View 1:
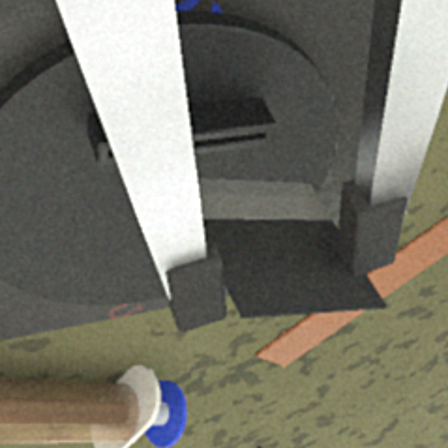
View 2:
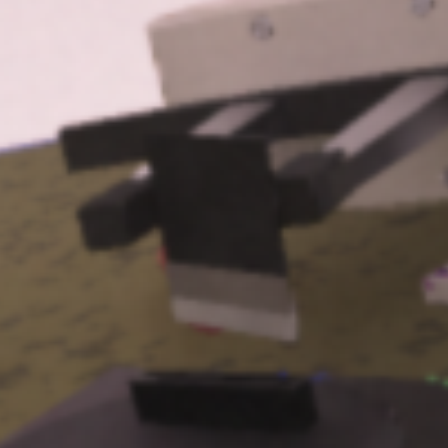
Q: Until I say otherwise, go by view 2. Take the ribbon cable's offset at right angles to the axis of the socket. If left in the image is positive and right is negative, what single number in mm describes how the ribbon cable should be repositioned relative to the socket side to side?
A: +5 mm
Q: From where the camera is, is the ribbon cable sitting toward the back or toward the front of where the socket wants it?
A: front
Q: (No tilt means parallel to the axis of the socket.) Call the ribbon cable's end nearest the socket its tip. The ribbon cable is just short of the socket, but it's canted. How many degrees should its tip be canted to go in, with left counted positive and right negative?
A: -3.4°
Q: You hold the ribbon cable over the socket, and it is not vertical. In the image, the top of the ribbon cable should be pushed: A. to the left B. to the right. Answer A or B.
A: A
